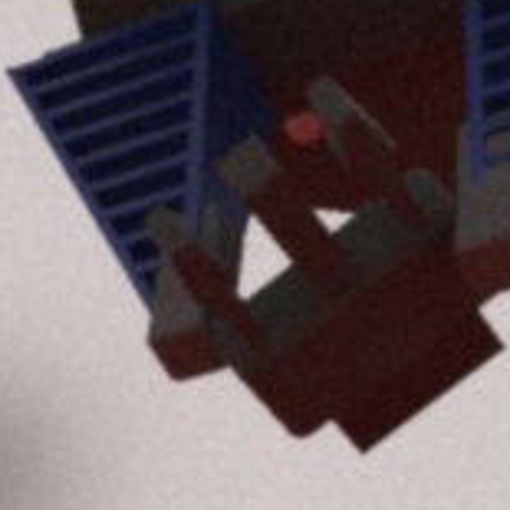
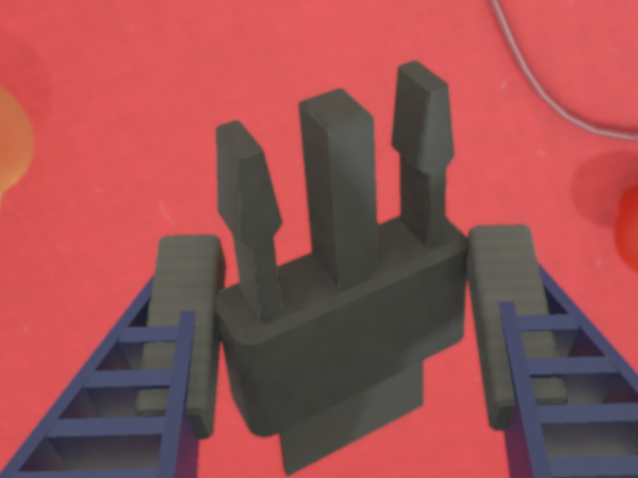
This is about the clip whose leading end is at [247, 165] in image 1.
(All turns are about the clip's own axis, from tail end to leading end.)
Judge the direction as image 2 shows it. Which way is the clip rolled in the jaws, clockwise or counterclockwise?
counterclockwise
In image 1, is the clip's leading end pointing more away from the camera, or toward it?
toward
